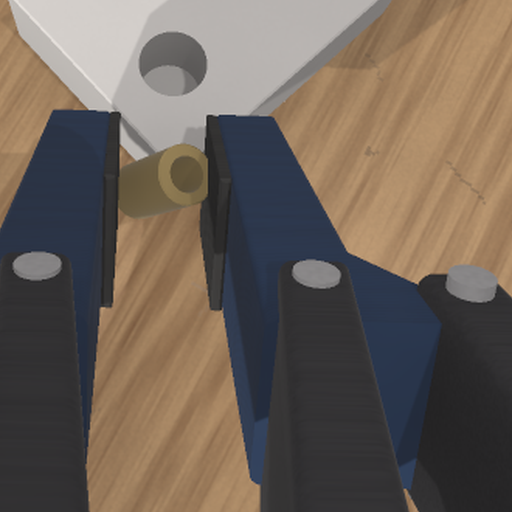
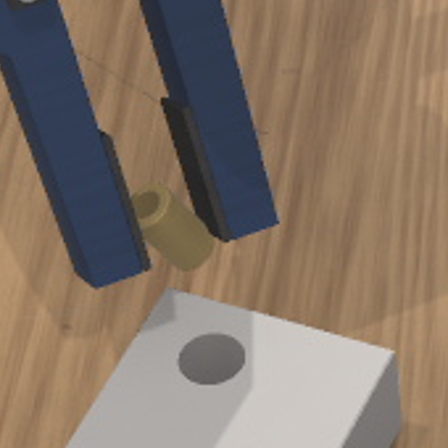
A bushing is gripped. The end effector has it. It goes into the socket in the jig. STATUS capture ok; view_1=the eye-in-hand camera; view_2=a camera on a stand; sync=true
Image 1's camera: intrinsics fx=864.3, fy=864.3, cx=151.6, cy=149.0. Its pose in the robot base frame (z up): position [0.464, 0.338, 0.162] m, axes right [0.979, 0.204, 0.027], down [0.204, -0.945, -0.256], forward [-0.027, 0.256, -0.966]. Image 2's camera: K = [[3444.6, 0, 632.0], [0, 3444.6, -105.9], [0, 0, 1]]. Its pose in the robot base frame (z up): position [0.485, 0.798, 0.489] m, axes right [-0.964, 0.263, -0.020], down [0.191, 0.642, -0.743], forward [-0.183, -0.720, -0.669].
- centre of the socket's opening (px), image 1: (173, 63)
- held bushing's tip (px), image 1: (138, 190)
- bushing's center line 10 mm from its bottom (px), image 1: (166, 181)
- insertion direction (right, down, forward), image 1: [-0.03, 0.26, 0.97]
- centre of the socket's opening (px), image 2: (211, 358)
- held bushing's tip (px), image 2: (193, 248)
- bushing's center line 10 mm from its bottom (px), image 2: (164, 221)
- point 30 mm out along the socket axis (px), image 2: (194, 244)
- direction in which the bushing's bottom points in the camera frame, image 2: [0.42, 0.56, 0.72]
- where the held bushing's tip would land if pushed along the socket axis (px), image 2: (194, 260)
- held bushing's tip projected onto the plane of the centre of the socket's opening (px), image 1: (137, 194)
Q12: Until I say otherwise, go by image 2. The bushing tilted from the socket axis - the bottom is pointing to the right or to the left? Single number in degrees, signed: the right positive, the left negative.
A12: 25
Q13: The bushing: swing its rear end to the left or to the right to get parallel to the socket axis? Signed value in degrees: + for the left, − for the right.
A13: -25
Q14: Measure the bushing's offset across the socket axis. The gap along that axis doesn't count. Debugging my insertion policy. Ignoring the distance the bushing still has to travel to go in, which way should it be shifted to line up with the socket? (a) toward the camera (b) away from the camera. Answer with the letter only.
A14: a
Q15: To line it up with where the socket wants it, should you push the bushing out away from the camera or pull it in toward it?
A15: Pull in
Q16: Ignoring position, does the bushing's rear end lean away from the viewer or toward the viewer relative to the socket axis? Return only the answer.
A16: toward
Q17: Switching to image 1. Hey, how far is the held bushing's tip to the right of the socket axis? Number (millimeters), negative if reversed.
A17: -3.5
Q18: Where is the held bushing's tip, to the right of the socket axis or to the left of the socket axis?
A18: left
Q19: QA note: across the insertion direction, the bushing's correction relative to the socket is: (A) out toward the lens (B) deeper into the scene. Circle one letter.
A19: B
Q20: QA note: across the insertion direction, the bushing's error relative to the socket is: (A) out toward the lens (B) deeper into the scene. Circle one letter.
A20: A
